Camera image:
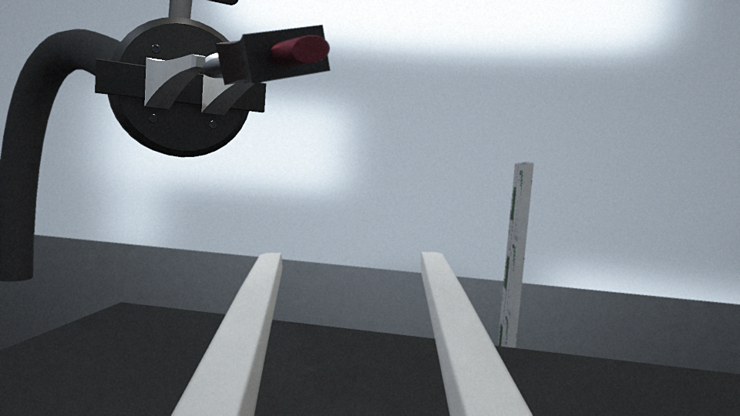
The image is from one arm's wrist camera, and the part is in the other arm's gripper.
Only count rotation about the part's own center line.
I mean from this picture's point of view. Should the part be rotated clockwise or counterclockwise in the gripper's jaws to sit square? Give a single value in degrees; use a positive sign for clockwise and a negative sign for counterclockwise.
16.9
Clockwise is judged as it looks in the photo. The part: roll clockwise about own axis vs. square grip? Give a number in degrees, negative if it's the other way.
-16.9
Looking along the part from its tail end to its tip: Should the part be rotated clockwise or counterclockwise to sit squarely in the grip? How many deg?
counterclockwise, 16.9°
